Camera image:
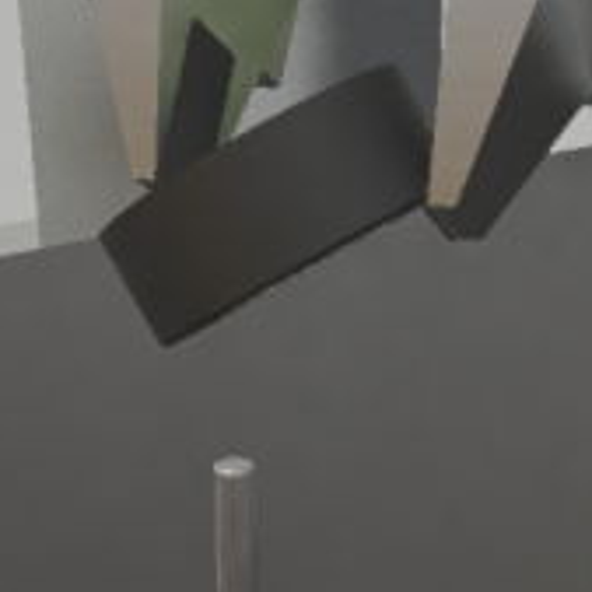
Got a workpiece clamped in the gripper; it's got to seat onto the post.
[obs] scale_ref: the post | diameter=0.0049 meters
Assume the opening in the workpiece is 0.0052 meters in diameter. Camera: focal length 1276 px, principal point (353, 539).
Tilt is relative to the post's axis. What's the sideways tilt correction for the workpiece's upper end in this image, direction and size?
Right, 29°
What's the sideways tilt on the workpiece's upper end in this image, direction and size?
Left, 29°
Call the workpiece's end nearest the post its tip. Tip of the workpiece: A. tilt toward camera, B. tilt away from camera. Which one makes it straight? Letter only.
B
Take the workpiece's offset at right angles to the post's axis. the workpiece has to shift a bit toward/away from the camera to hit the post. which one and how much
toward, 28.6 mm
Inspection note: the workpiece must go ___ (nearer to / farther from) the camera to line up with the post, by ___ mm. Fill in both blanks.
Nearer to, 28.6 mm
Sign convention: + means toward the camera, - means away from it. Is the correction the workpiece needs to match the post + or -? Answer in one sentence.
The correction is +.
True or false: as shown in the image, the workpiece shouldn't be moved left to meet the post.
False
